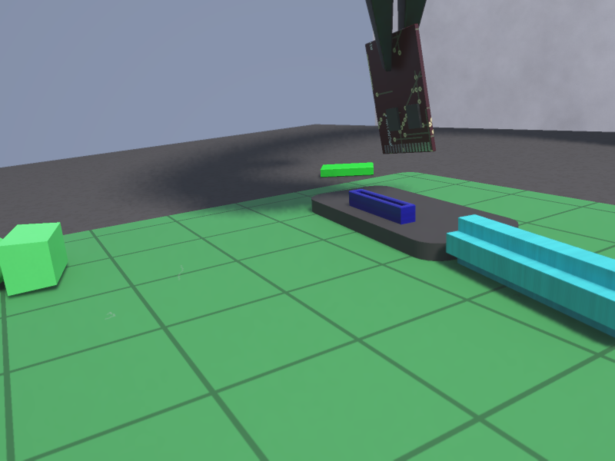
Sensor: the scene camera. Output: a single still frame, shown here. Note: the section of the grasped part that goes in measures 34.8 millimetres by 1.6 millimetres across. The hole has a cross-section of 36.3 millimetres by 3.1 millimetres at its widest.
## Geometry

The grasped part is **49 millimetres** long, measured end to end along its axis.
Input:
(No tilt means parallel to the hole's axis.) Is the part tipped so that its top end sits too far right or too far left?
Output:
left
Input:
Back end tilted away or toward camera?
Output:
away
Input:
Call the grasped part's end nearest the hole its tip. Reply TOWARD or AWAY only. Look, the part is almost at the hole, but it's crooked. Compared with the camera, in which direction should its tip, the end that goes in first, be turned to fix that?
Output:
AWAY
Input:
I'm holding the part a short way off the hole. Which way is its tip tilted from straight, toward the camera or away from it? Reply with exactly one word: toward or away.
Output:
toward
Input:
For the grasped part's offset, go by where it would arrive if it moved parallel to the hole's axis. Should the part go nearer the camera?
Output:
Yes
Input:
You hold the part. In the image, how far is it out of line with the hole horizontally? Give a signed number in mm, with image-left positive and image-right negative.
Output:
-12.1 mm
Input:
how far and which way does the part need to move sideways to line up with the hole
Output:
12.1 mm left
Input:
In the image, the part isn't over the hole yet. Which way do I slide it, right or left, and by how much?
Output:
Left, 12.1 mm
